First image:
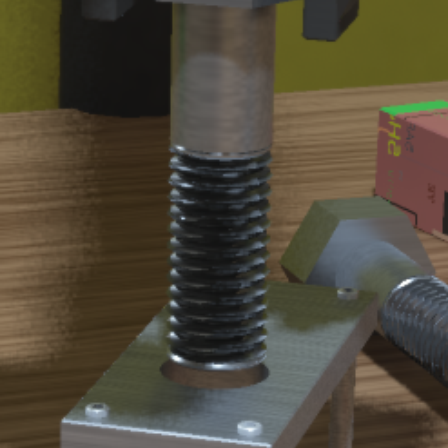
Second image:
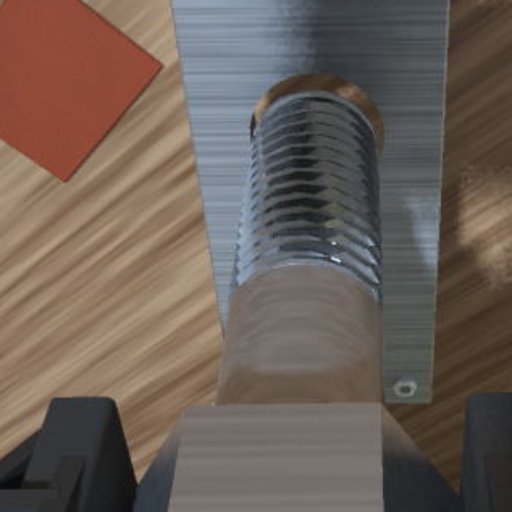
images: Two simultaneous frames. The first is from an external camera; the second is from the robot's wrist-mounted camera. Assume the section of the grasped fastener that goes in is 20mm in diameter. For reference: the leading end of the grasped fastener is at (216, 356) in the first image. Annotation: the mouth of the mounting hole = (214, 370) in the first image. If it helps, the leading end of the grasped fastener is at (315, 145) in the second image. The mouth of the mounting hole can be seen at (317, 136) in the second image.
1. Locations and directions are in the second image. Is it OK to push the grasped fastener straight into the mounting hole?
Yes. It's lined up and straight, so guide it straight in.
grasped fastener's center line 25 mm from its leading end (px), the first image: (219, 232)
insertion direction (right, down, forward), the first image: [-0.04, 0.93, 0.36]
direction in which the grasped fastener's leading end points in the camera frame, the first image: [-0.03, 0.93, 0.36]
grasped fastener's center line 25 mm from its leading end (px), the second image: (310, 240)
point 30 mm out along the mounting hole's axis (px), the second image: (309, 249)
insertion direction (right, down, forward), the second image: [0.00, -0.71, 0.71]
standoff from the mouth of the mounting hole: 3 mm
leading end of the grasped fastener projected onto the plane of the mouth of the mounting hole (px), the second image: (316, 135)
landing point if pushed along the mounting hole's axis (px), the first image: (215, 370)
